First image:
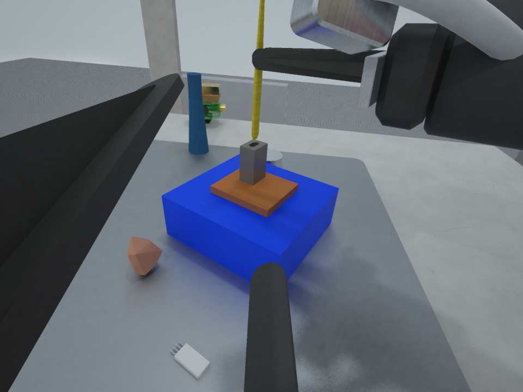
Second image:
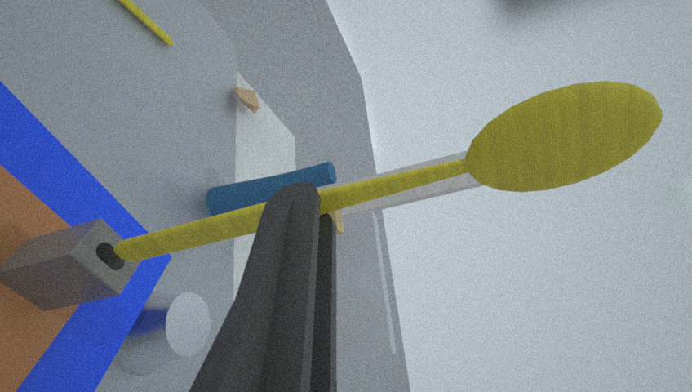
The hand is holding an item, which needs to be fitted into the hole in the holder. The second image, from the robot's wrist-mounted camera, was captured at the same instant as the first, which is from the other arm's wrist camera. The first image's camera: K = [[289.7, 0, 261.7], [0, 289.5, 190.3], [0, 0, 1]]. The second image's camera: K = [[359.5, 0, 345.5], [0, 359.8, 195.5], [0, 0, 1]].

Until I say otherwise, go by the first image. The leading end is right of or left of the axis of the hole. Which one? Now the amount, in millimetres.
0.5 mm right

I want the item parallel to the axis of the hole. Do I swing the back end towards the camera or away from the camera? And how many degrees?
0.9° away

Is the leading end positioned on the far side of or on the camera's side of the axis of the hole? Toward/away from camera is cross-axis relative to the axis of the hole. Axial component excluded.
camera's side

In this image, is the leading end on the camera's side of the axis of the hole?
yes

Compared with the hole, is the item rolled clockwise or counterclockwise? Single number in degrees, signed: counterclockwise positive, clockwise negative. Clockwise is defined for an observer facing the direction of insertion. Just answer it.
-1.2

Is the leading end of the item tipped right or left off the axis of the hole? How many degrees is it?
0.3° left

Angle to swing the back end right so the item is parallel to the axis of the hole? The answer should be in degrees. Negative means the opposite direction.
-0.3

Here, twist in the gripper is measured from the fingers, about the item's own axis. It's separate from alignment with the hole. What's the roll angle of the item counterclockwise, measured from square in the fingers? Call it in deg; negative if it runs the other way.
-1.9
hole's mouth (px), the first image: (254, 144)
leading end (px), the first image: (254, 138)
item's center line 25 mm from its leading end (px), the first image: (256, 112)
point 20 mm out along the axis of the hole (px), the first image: (255, 124)
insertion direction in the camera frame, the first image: [-0.06, 0.85, 0.53]
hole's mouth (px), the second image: (110, 256)
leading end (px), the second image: (120, 253)
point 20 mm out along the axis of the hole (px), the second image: (155, 245)
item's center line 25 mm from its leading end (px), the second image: (177, 238)
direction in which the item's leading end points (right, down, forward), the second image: [-0.93, 0.24, 0.28]
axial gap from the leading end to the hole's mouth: 6.9 mm
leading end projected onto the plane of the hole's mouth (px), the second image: (105, 257)
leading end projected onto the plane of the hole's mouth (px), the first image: (254, 145)

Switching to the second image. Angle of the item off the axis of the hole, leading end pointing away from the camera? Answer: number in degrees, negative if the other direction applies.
1.0
